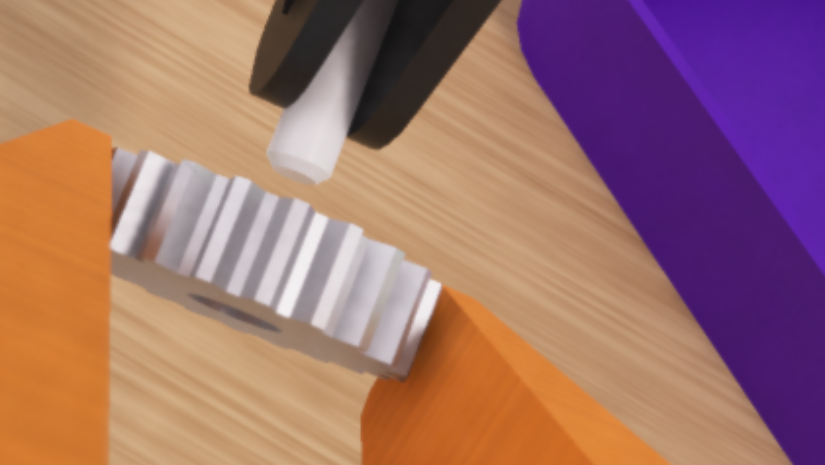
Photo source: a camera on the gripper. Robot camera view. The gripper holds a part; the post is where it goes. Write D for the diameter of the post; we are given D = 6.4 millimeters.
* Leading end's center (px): (269, 225)
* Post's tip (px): (294, 175)
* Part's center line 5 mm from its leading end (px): (246, 284)
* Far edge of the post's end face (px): (292, 180)
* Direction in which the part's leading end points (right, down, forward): [0.37, -0.92, 0.14]
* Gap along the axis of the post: 8 mm
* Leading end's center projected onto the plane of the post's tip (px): (307, 129)
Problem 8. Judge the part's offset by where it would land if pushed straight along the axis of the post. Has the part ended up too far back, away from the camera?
No
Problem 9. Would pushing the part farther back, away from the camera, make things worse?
No
